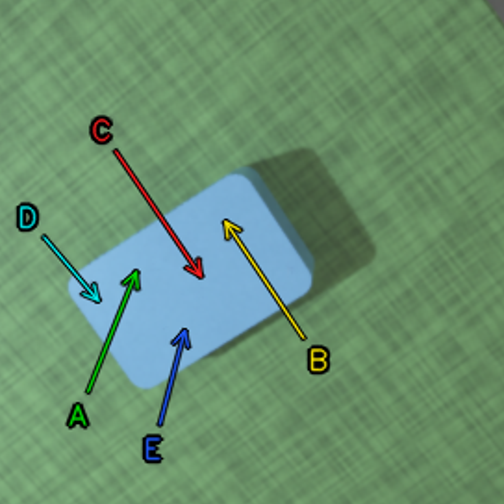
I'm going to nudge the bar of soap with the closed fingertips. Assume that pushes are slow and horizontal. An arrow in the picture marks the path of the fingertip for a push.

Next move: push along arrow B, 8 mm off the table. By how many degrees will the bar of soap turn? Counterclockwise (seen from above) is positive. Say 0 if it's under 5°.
43
